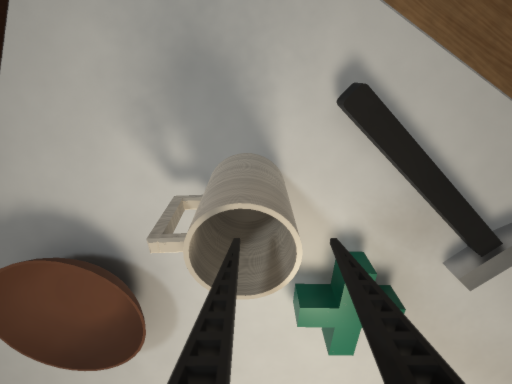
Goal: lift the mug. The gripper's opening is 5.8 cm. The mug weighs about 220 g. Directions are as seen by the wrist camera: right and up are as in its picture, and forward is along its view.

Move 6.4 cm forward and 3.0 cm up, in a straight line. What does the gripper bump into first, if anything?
Nothing

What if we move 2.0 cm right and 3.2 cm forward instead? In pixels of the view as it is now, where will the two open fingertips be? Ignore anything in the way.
(269, 232) and (344, 232)
